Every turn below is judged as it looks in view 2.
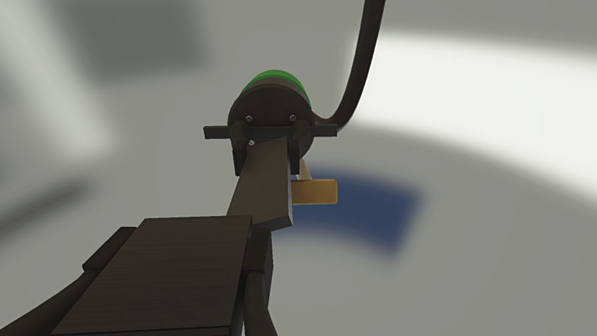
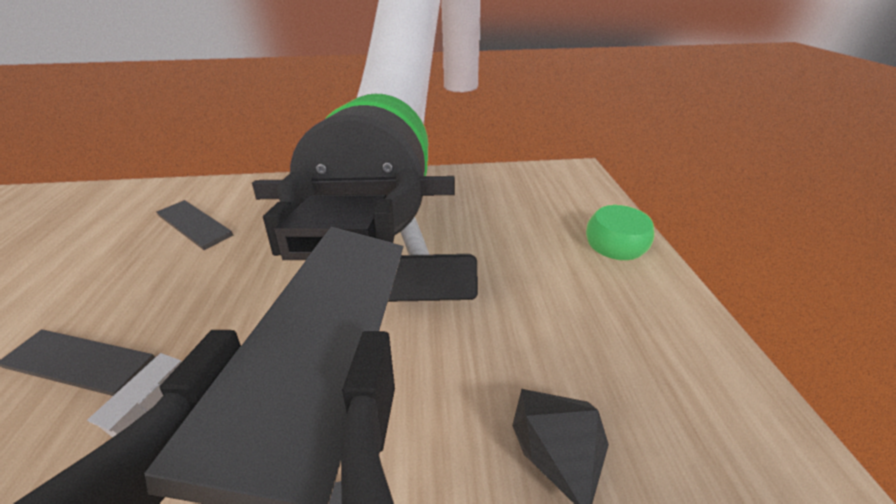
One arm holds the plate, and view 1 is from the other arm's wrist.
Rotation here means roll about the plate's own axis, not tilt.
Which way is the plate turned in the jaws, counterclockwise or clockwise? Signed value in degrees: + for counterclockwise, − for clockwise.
-17

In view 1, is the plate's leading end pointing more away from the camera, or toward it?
Toward

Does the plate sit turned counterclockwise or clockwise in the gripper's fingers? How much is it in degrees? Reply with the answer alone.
17° clockwise
